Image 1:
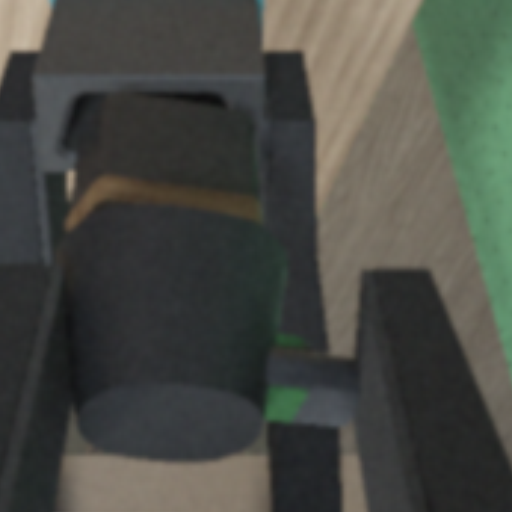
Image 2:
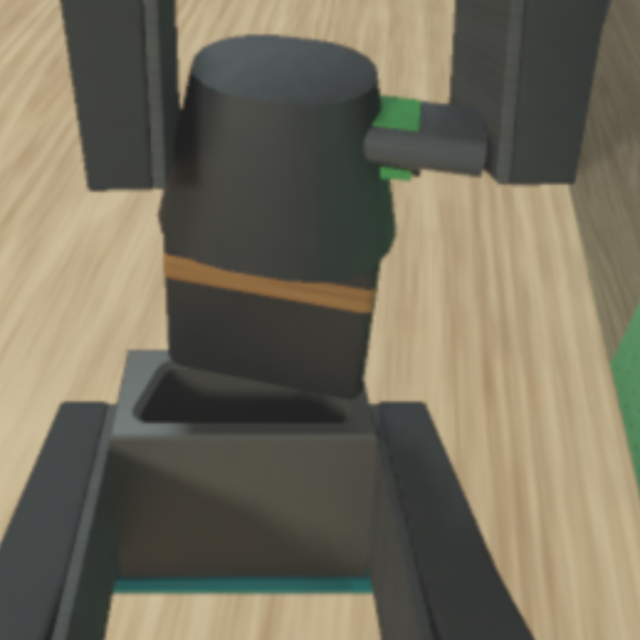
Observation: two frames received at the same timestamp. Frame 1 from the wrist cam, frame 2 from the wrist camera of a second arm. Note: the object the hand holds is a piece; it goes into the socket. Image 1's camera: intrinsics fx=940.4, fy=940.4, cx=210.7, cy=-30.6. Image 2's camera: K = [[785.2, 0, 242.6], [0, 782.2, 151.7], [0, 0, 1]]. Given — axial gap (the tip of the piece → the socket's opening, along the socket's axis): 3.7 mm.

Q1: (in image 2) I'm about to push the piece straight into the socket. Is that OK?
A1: No. Swing the piece's back end 9° farther from the camera, pivoting on its leading end. Twist it 14° counterclockwise, as seen from its back end. Shift the piece 3.8 mm left and 3.3 mm closer to the camera. Then push it straight in.
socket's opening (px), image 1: [150, 126]
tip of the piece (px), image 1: [173, 125]
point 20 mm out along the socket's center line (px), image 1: [143, 214]
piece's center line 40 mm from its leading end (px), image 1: [171, 366]
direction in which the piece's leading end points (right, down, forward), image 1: [-0.02, -0.61, 0.80]
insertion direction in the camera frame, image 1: [-0.01, -0.48, 0.88]
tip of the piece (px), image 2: [269, 354]
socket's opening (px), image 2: [243, 389]
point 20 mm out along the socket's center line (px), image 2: [243, 272]
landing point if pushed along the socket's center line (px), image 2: [269, 374]
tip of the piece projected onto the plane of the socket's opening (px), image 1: [174, 110]

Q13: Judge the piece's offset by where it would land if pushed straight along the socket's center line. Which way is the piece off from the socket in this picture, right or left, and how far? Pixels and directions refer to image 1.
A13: Right, 3.7 mm
